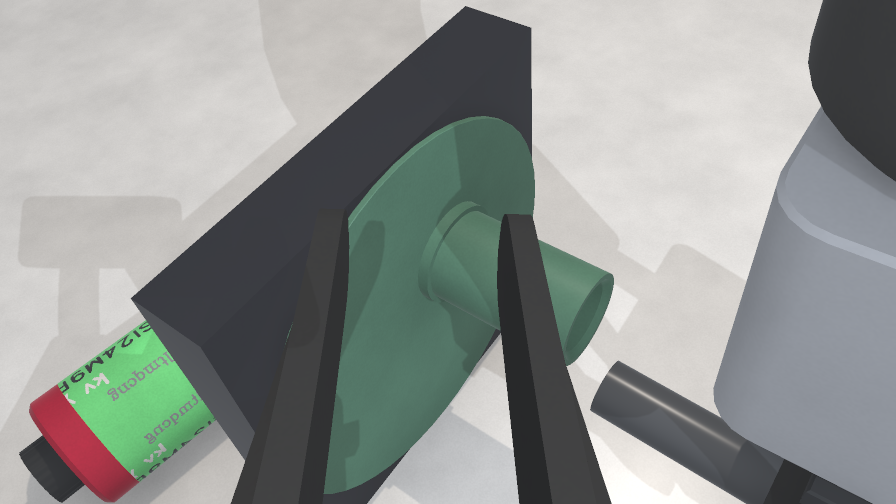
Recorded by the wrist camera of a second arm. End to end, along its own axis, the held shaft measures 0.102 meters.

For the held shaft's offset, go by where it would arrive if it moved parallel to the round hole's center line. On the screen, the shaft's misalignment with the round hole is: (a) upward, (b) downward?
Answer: (b) downward

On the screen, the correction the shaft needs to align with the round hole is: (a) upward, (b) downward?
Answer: (a) upward

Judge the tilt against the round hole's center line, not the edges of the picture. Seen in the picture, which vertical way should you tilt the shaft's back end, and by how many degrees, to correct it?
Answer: Up, 2°

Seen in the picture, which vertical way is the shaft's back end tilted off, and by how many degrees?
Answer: Down, 2°

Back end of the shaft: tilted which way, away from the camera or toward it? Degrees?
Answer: Away from the camera, 2°

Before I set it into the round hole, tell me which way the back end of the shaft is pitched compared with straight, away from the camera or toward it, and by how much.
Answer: Away from the camera by 2°

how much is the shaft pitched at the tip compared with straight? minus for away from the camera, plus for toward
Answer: +2°

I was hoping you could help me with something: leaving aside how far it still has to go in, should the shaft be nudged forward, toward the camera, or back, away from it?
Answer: forward
